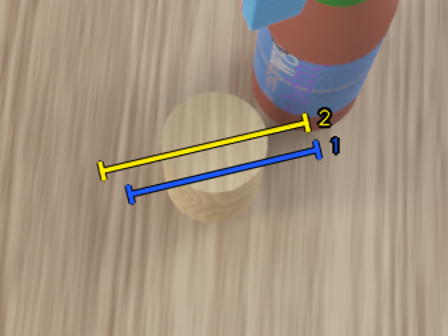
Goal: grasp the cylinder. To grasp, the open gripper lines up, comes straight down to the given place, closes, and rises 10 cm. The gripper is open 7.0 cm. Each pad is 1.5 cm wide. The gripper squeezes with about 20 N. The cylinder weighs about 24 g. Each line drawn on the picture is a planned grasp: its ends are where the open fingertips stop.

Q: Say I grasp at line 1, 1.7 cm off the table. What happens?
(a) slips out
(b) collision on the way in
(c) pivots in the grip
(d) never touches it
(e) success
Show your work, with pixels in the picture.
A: Open fingertips: [130, 194] and [317, 149]
Way in: clear.
The fingers overlap it by 2.2 cm from their tips.
Width at the pads: 3.5 cm
Once gripped, the pads press on it head-on.
Weight: about 24 g
Center of mass: [213, 160], 0.4 cm horizontally from the middle of where it's gripped
The pads can hold that.
Answer: e
